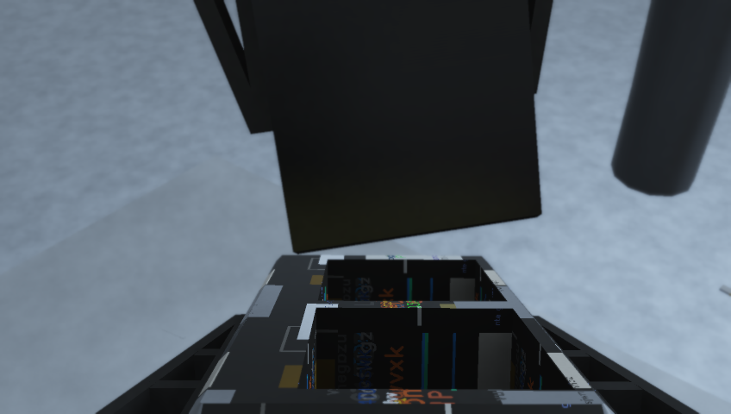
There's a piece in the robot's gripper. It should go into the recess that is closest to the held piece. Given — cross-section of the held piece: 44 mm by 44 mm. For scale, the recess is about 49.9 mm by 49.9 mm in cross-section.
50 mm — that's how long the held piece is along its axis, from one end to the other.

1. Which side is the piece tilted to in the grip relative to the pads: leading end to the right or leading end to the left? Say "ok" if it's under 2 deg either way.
ok
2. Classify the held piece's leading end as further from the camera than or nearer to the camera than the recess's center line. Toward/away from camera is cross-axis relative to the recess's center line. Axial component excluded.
nearer
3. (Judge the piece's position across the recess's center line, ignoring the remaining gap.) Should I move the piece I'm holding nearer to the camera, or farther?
I should move it farther.
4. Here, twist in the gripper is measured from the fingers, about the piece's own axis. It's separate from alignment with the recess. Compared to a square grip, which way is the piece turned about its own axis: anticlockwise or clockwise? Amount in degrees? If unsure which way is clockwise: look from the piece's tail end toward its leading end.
0 deg
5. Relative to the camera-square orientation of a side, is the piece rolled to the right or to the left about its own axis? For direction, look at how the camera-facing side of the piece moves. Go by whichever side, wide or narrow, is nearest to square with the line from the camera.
right
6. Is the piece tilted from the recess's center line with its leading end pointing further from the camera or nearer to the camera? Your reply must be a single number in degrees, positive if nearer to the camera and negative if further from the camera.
-7
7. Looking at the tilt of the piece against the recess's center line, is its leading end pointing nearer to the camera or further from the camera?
further
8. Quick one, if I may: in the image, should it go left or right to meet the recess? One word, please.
right
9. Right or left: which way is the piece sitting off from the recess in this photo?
left
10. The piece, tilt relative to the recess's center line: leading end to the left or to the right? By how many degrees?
right, 7 deg
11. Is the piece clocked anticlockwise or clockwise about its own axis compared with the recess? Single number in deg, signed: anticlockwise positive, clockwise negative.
+5
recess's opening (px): (423, 341)
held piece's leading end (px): (401, 207)
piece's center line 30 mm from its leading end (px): (383, 59)
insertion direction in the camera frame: [-0.01, 0.99, 0.14]
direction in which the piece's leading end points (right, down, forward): [0.13, 0.96, 0.24]
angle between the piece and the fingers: 0 deg
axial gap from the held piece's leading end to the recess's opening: 30 mm
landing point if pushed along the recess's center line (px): (399, 346)
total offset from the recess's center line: 6 mm
